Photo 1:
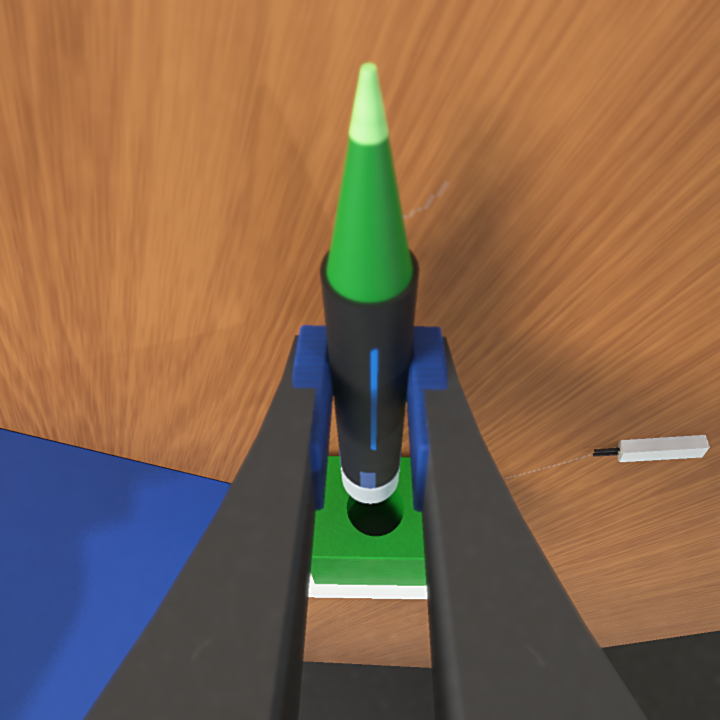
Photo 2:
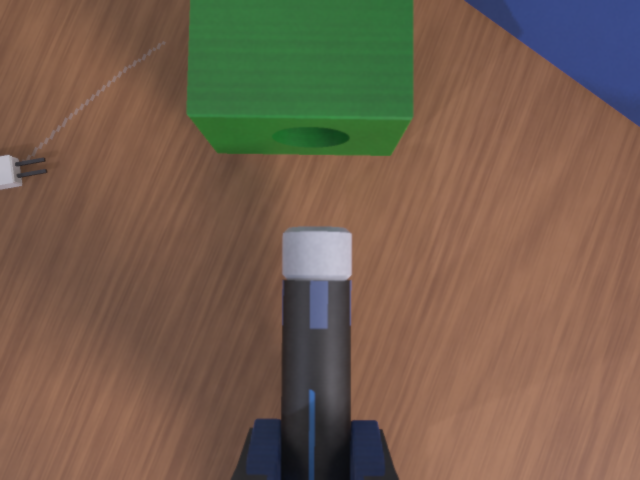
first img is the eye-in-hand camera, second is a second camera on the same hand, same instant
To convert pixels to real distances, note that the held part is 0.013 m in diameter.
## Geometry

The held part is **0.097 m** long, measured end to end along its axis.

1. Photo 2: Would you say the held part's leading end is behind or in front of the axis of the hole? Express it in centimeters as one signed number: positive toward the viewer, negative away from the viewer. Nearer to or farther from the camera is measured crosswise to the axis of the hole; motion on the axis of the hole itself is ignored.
-0.15

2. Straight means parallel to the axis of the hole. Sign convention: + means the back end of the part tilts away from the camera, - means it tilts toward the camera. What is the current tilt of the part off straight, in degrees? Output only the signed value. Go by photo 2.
+2

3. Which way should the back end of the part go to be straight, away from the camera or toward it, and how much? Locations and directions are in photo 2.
Toward the camera, 2 degrees.

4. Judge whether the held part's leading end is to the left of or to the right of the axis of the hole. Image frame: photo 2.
Right

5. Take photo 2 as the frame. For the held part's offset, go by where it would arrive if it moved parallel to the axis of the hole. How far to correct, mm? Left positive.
1.4 mm
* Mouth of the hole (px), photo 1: (375, 507)
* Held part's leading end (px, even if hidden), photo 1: (370, 477)
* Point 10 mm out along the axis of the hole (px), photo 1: (376, 494)
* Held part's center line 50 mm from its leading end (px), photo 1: (369, 356)
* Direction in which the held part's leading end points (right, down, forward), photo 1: [0.02, 0.56, 0.83]
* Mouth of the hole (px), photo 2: (310, 137)
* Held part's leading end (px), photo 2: (317, 228)
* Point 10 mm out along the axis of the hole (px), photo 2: (310, 190)
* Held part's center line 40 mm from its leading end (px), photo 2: (315, 442)
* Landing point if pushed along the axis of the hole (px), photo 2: (318, 140)
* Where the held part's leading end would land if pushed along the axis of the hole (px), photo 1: (370, 501)

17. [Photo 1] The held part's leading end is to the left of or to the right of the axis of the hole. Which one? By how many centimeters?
Left, 0.14 cm

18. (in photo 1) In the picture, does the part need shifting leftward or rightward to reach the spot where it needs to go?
It needs shifting rightward.

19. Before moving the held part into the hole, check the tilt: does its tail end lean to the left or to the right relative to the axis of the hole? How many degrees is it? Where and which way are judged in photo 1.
0°

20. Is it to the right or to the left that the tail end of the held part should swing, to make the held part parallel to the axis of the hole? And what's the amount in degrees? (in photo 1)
0°
